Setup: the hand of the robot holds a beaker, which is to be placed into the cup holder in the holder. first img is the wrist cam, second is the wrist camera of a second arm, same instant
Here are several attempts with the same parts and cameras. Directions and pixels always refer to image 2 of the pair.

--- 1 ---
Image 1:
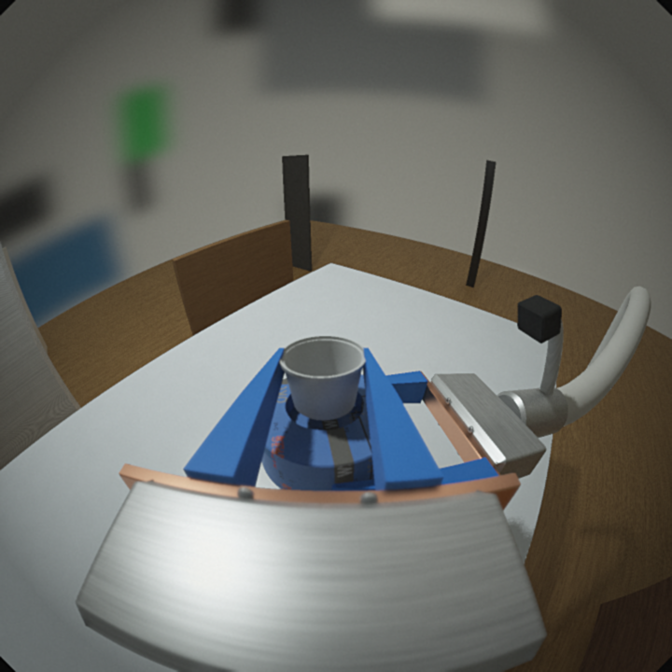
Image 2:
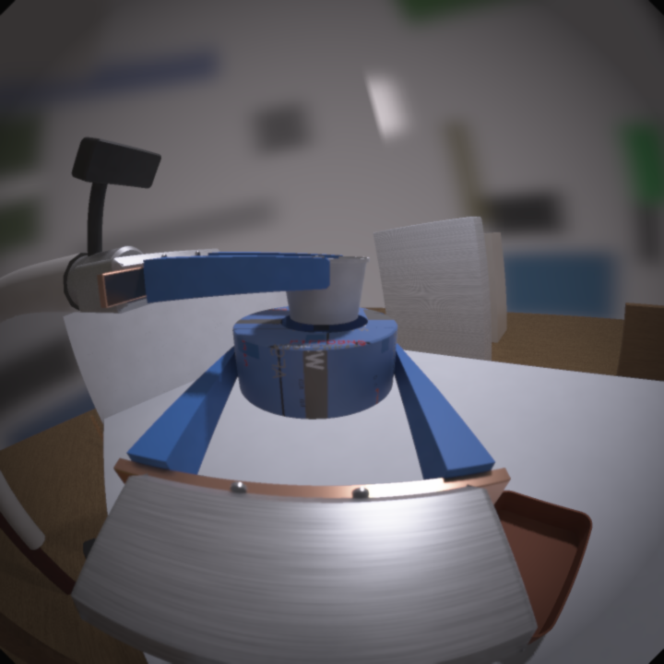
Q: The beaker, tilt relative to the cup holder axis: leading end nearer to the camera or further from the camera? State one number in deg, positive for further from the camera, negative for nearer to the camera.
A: 0

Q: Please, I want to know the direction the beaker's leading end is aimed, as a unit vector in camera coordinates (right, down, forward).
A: [0.00, 0.96, 0.29]

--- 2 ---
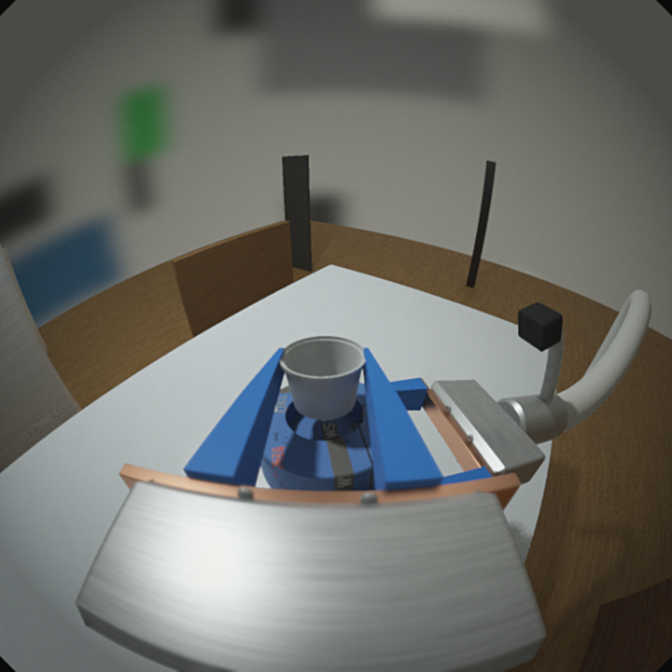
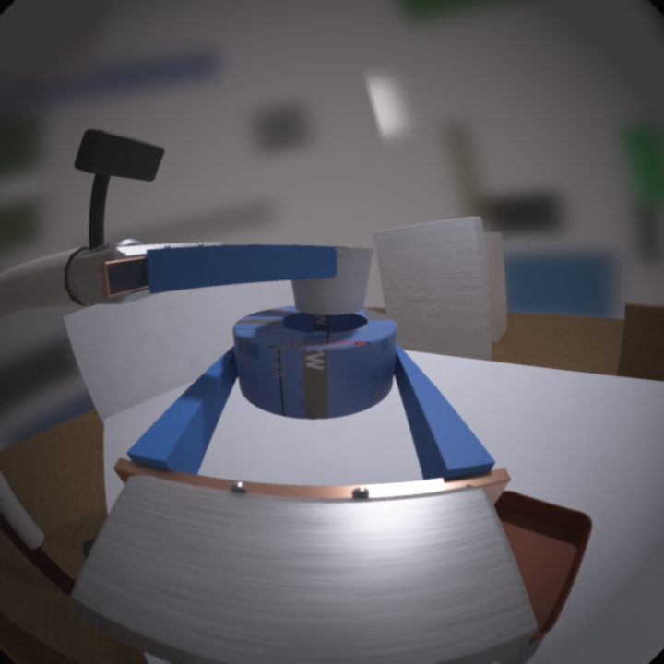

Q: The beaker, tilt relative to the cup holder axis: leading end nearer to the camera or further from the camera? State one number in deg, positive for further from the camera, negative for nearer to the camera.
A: 0

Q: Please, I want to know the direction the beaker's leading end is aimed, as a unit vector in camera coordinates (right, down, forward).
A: [0.00, 0.96, 0.29]

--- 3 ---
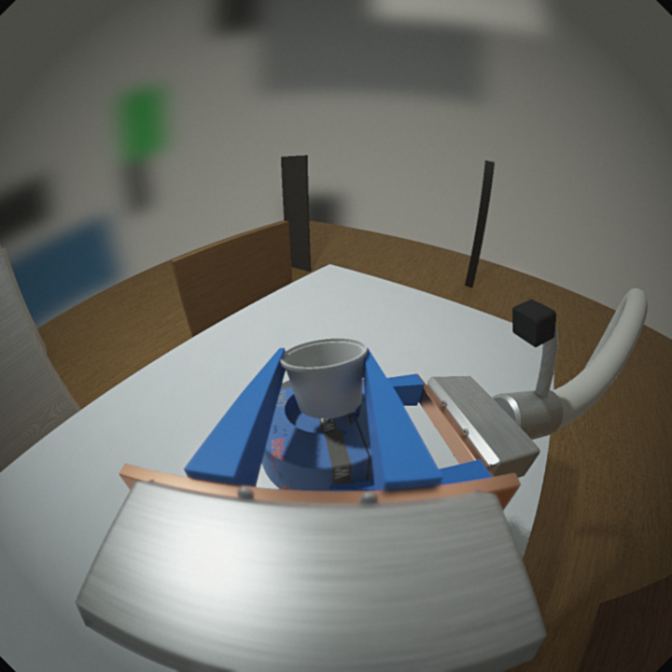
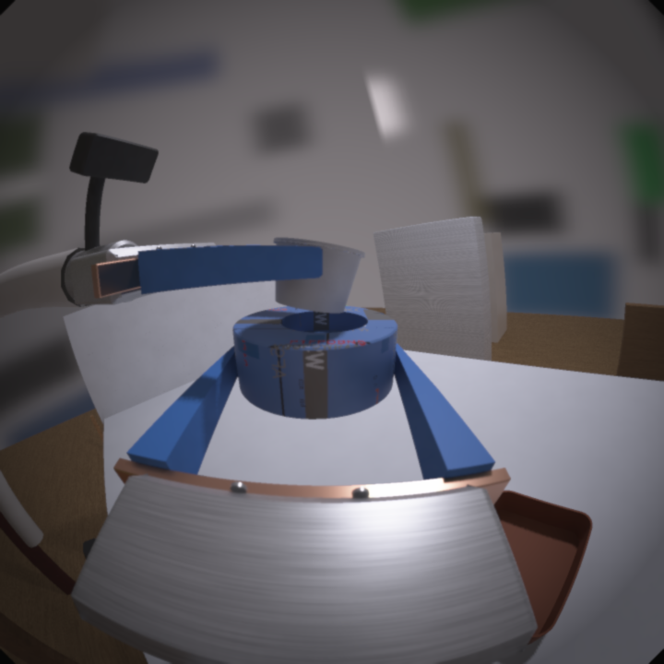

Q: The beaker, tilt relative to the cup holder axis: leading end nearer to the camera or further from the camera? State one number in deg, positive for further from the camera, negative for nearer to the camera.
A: -4

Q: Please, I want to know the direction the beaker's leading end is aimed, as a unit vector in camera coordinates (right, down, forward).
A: [-0.17, 0.96, 0.21]

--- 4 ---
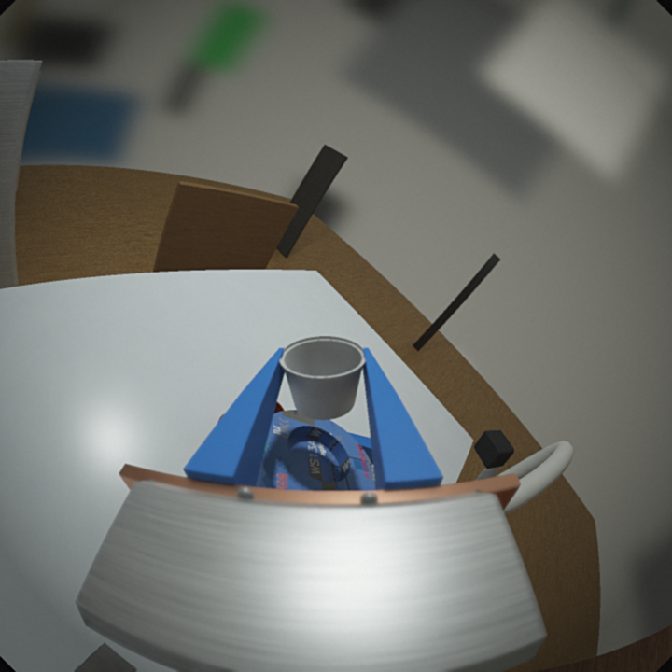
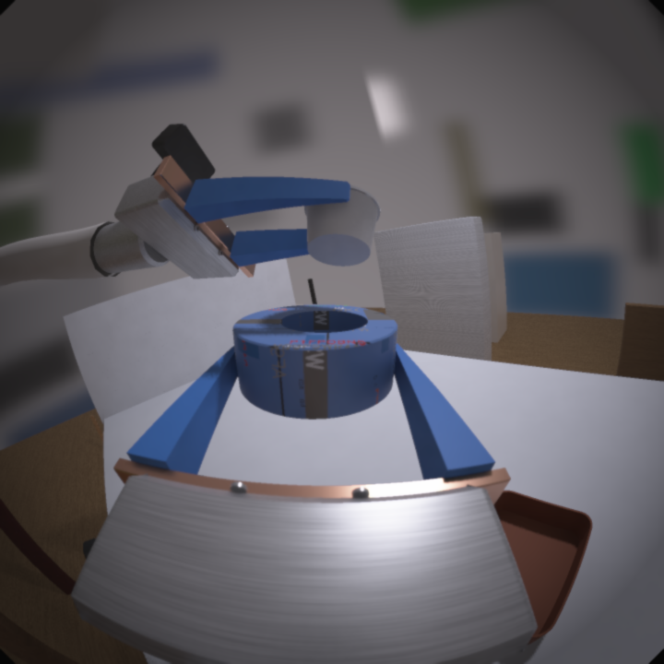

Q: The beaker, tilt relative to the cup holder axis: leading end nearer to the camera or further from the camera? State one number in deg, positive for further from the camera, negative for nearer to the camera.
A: -31

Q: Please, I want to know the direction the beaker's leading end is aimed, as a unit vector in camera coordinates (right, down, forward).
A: [-0.08, 0.96, -0.25]

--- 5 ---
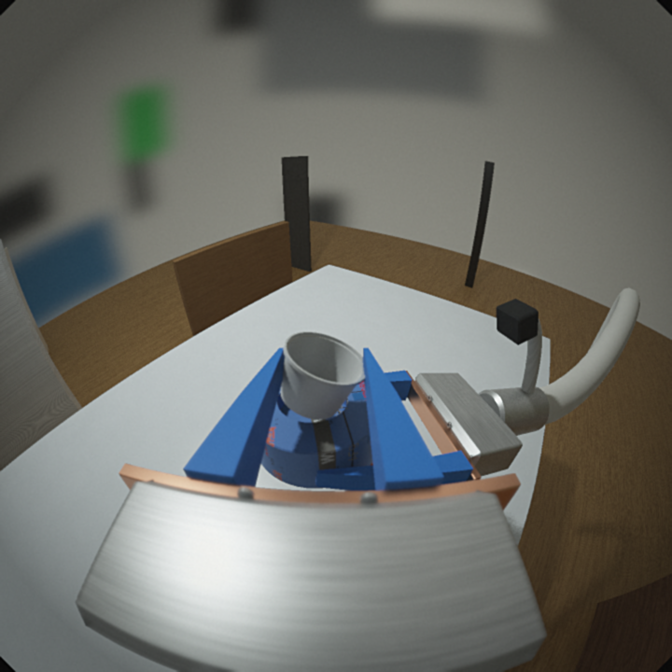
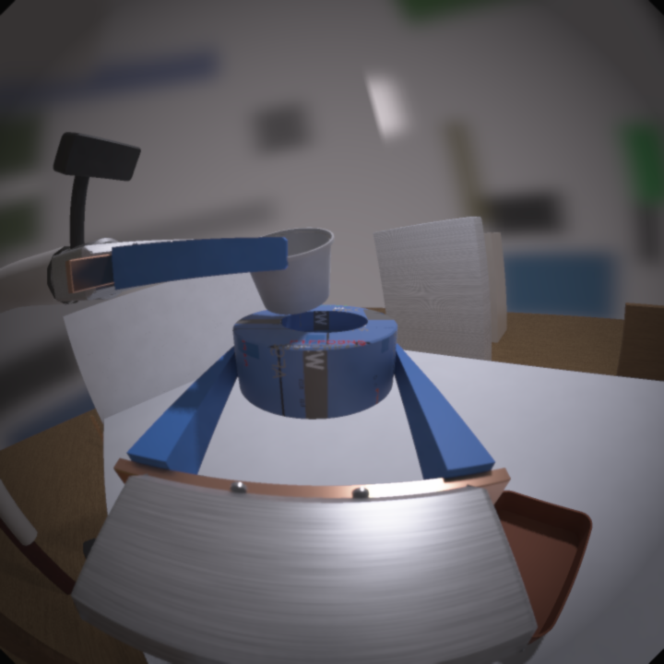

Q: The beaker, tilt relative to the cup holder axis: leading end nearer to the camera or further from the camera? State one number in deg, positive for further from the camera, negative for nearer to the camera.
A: +19

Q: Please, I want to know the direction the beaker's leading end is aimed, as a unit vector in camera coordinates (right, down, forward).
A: [0.11, 0.80, 0.59]

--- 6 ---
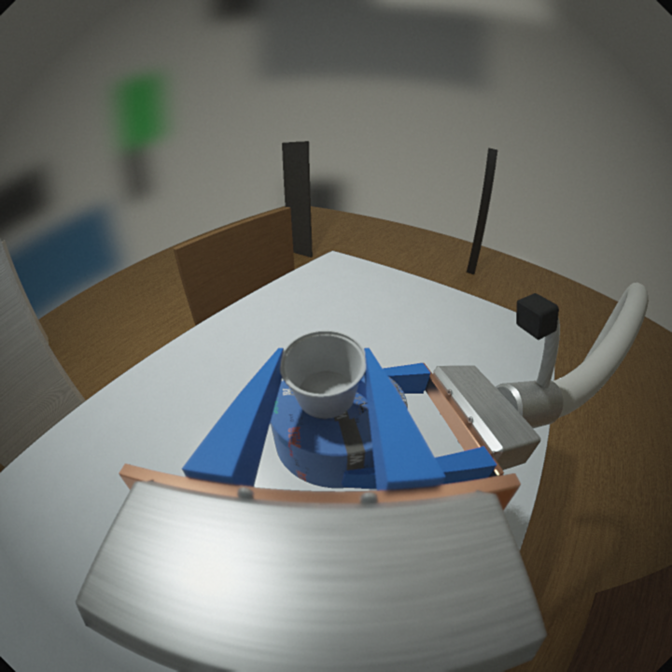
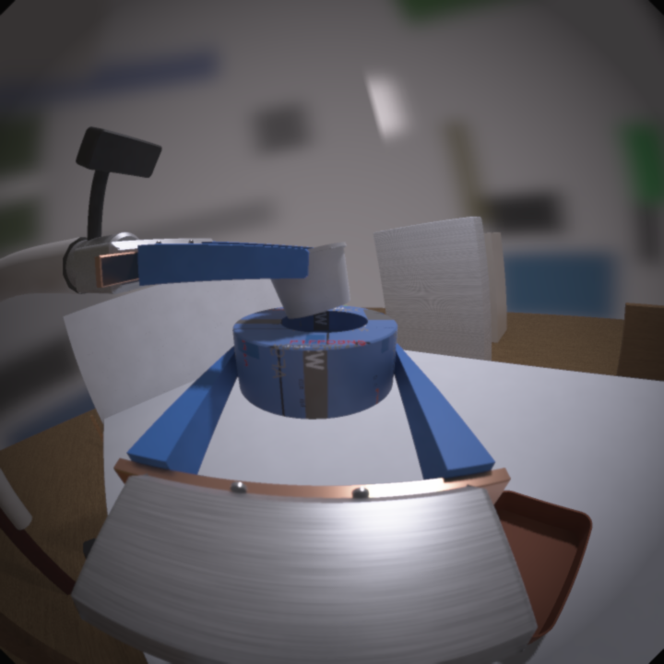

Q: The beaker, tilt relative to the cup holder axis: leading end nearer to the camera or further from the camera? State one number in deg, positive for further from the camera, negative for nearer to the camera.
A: -5

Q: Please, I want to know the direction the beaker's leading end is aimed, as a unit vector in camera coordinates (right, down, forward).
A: [0.26, 0.94, 0.21]
